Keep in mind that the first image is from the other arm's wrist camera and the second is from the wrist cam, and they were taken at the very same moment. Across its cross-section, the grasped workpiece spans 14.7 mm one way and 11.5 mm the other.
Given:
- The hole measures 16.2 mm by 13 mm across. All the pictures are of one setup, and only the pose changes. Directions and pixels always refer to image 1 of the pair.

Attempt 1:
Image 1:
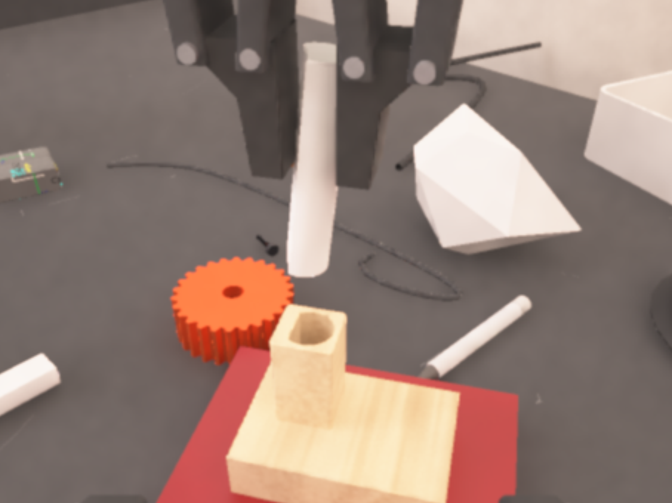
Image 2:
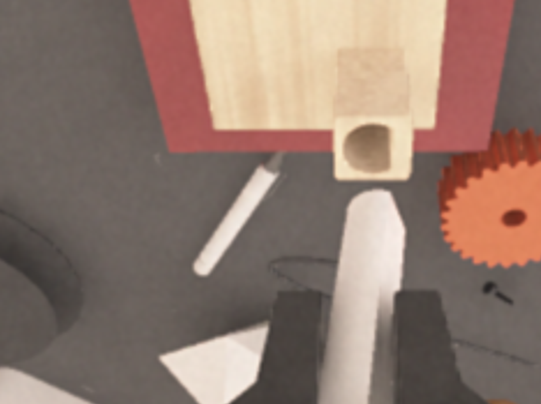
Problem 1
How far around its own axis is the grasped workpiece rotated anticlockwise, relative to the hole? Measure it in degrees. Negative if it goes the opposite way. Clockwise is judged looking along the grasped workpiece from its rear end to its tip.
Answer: 19
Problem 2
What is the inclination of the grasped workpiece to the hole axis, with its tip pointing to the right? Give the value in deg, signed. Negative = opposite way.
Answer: -6
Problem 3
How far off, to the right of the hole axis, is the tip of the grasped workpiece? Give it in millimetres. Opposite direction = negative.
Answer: -1.4
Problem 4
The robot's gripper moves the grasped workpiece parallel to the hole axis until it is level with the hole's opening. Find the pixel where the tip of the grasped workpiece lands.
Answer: [304, 329]

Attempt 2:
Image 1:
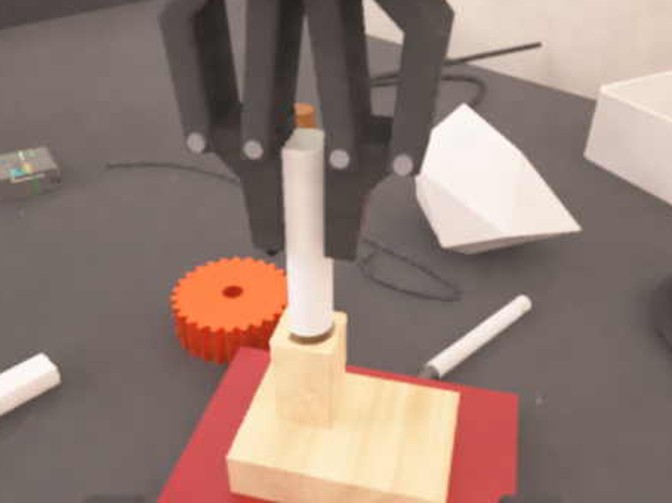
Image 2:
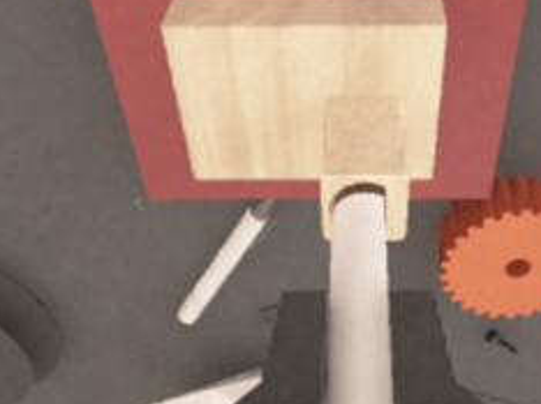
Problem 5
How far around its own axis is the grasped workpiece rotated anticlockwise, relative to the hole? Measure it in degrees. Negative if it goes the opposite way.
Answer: 0
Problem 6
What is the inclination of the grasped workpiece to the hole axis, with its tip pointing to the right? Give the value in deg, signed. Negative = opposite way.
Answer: 0
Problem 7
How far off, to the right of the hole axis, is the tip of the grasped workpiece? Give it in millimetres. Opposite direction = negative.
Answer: 0.0
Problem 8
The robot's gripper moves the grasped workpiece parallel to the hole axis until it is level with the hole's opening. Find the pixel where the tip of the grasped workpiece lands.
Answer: [309, 327]
